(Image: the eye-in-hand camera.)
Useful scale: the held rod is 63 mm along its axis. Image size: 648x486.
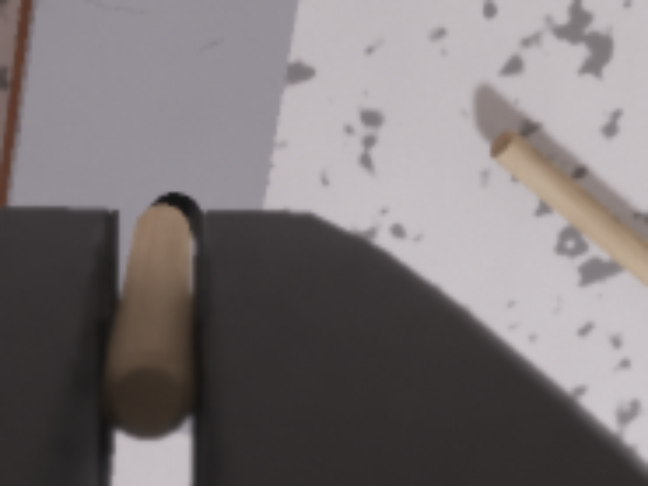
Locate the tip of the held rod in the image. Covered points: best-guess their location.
(162, 231)
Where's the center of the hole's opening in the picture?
(174, 219)
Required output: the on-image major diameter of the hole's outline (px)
56
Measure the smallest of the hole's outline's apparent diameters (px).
54
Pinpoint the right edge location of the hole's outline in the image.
(202, 219)
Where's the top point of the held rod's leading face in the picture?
(162, 211)
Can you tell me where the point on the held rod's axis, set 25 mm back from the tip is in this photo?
(158, 277)
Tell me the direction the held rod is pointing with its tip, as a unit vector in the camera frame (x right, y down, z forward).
[0.01, -0.18, 0.98]
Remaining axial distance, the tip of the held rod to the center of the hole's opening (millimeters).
Hard to tell from nearly end-on: roughly 7 to 24 mm. A side view would settle it.
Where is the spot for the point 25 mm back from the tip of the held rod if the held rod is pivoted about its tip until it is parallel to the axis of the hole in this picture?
(184, 312)
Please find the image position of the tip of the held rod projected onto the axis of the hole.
(183, 248)
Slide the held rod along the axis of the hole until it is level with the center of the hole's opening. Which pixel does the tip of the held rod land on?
(154, 203)
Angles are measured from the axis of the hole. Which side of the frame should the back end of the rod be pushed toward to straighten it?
Right
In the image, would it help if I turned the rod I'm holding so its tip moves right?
No
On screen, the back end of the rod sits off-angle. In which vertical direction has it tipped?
Up
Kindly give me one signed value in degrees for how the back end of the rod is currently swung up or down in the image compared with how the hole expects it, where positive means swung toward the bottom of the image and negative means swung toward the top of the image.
-6°
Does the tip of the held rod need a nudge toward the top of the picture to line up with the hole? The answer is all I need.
No
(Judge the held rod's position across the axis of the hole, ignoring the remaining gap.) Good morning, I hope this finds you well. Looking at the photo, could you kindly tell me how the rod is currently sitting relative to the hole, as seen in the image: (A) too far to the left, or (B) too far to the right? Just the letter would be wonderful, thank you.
A
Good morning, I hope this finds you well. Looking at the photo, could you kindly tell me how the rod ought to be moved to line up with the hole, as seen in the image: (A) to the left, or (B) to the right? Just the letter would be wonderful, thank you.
B
